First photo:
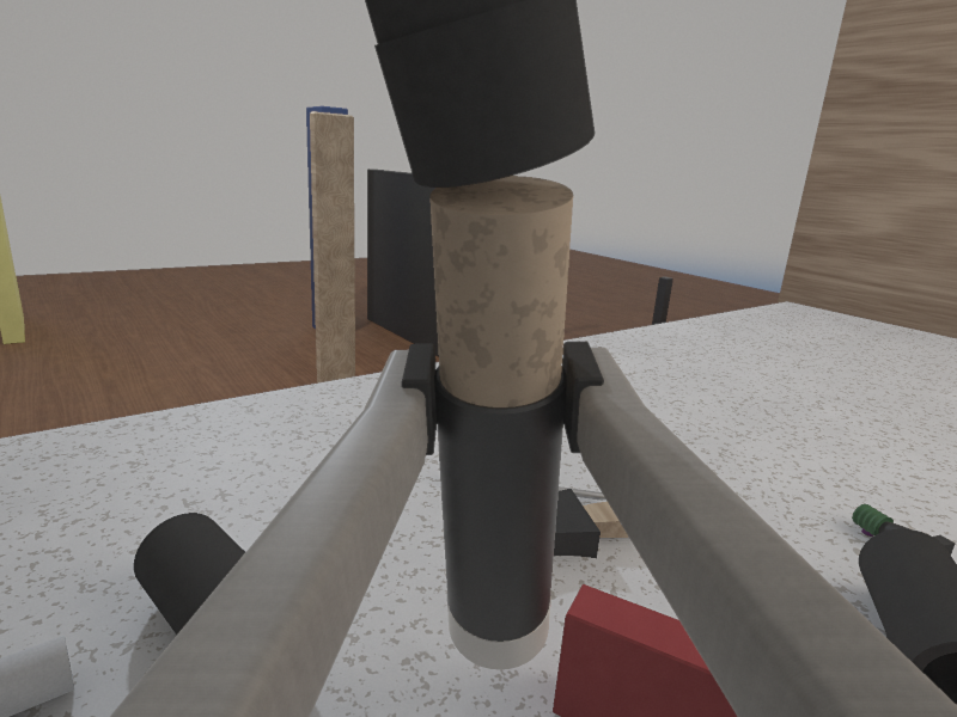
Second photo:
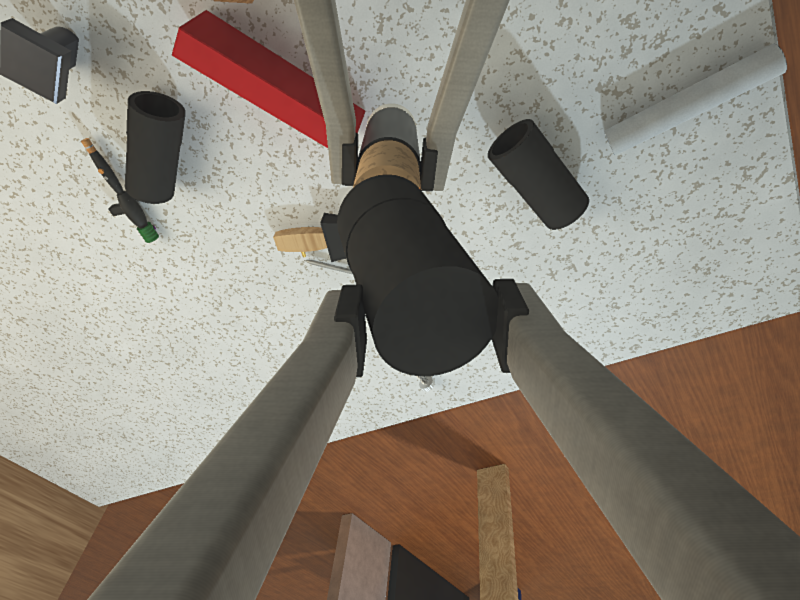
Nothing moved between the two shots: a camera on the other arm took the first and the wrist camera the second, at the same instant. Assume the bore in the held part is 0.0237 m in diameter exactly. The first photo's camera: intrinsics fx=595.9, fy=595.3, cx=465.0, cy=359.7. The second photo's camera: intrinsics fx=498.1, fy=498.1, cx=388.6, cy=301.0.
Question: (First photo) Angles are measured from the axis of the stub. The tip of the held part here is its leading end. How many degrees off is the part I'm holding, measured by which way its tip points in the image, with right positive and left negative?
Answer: 13°
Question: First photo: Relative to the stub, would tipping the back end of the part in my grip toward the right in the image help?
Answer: Yes
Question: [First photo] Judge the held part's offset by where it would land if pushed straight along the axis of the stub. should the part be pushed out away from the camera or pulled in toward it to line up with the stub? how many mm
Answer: pulled in toward the camera, 4.9 mm
